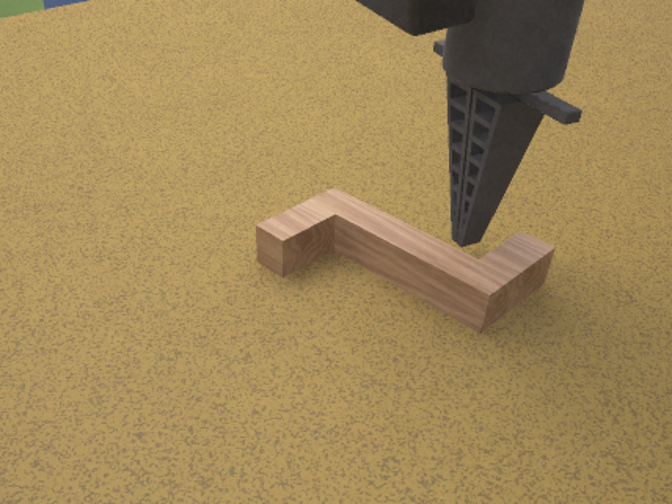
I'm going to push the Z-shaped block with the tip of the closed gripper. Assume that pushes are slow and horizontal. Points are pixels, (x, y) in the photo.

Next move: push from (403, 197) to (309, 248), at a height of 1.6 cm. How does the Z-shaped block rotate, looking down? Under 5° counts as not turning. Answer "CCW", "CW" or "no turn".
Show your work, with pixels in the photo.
In the photo, it goes mostly left.
The center of mass is at (401, 254). Projected to the push's height, it's at (402, 250).
The push's line passes above the center of mass.
Pushing left, above the center of mass, turns it counterclockwise.
Answer: CCW
